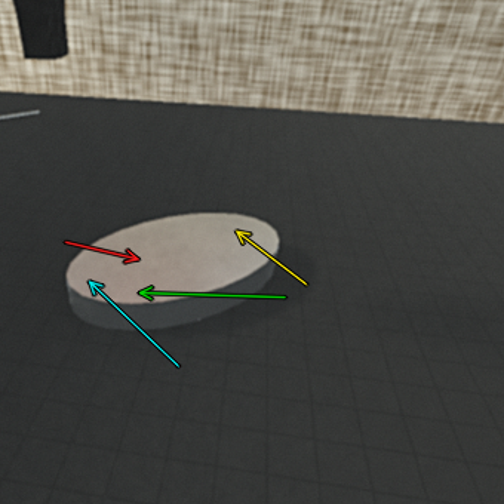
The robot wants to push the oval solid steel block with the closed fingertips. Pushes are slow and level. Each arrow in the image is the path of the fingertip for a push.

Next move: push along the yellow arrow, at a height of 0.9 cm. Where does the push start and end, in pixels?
From (306, 284) to (237, 231)

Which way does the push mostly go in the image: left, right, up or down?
left

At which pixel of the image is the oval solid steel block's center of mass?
(179, 263)

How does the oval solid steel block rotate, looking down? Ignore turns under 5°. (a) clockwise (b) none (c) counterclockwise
c
